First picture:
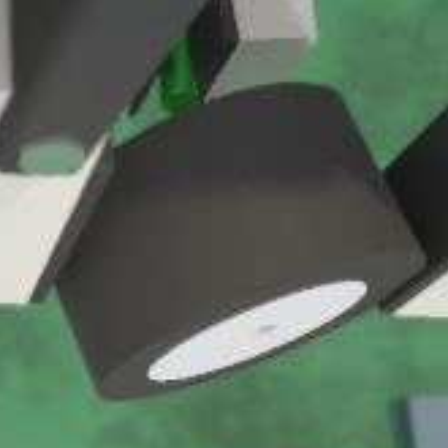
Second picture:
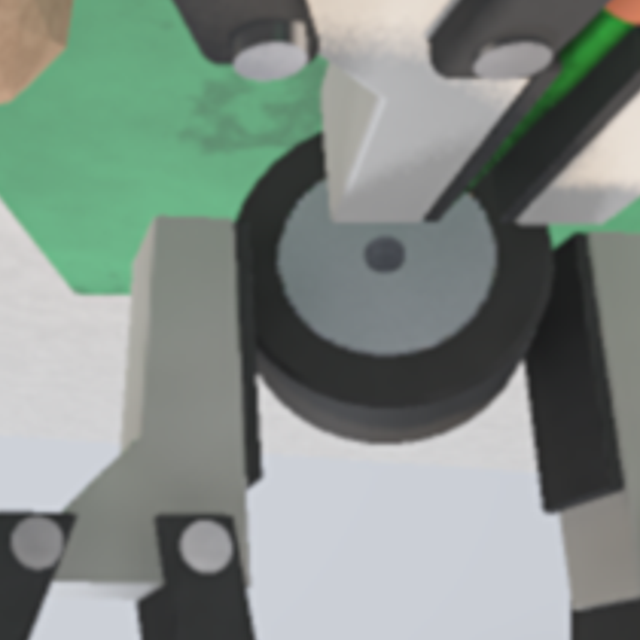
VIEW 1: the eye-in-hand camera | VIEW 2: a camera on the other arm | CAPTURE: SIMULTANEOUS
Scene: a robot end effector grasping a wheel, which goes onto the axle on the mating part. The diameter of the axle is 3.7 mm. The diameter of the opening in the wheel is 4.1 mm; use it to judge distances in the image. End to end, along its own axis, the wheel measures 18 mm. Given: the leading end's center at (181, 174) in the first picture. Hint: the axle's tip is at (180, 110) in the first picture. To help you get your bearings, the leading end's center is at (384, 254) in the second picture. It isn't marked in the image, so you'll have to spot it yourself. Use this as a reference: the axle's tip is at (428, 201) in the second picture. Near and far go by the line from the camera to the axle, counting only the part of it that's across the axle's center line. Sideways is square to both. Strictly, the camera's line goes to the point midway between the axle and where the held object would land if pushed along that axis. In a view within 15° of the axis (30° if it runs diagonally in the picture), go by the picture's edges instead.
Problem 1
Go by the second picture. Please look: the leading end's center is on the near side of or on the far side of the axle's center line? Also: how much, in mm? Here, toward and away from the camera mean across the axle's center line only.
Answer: 2.2 mm to the near side
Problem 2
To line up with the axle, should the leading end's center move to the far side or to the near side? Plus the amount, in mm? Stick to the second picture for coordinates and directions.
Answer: 2.2 mm to the far side
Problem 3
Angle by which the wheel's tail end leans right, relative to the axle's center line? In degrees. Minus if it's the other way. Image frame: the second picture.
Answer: +13
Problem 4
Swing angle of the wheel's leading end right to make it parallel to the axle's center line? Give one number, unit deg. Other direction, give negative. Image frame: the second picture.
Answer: +13
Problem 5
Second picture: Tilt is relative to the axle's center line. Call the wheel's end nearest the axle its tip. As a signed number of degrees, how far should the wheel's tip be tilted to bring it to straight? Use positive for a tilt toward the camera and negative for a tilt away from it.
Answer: -14°
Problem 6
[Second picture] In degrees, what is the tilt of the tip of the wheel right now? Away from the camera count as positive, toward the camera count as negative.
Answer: -14°
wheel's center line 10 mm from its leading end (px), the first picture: (221, 262)
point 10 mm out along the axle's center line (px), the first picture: (187, 195)
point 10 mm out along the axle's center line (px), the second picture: (389, 241)
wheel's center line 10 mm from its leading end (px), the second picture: (382, 287)
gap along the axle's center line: 8.8 mm
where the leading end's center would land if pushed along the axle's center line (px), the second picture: (418, 219)
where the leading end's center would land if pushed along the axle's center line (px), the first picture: (175, 99)
